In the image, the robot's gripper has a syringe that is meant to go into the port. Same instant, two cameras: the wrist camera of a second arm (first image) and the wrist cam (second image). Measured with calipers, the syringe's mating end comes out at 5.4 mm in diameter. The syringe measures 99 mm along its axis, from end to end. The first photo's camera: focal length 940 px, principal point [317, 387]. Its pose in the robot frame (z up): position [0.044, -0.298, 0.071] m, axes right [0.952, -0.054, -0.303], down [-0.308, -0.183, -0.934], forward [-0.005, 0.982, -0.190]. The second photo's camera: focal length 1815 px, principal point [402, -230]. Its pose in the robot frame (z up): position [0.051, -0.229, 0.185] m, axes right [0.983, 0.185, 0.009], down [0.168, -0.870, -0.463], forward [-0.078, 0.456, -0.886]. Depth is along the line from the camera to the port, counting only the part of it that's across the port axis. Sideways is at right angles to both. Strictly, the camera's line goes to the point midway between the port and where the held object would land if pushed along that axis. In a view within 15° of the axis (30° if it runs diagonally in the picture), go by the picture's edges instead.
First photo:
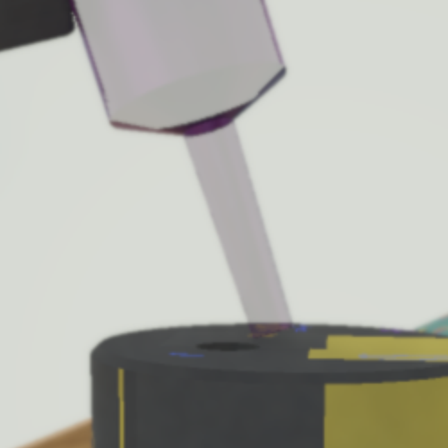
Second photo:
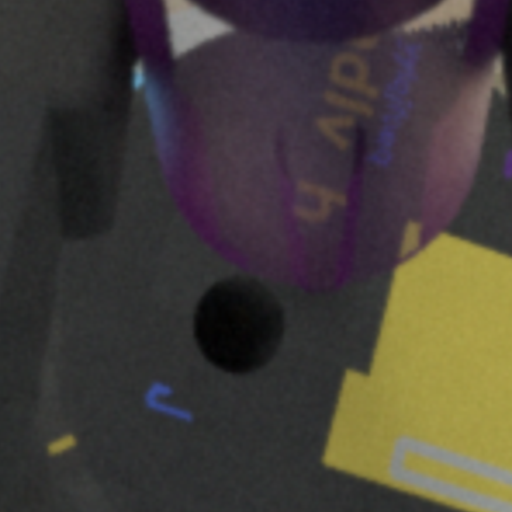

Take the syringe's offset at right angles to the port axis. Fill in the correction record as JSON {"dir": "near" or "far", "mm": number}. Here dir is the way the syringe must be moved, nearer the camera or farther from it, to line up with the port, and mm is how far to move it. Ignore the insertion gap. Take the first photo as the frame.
{"dir": "near", "mm": 5.0}
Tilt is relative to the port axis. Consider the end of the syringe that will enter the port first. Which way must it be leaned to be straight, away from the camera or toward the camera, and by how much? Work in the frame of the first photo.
Away from the camera, 6°
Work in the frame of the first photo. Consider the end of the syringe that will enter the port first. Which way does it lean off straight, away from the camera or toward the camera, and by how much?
Toward the camera, 6°
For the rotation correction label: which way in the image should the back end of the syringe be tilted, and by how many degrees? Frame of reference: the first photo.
Right, 18°
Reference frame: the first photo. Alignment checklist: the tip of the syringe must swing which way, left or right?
left
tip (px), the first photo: [273, 332]
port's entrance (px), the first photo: [227, 346]
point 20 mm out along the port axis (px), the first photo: [228, 133]
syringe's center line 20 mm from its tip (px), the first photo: [213, 142]
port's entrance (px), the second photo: [239, 324]
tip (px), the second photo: [321, 263]
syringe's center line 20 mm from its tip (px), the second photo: [320, 155]
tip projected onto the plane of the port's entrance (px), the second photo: [317, 265]
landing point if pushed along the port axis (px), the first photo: [273, 340]
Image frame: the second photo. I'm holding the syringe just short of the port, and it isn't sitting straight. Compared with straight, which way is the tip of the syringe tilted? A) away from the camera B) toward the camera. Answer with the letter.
A
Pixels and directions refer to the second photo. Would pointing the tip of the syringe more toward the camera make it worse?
No
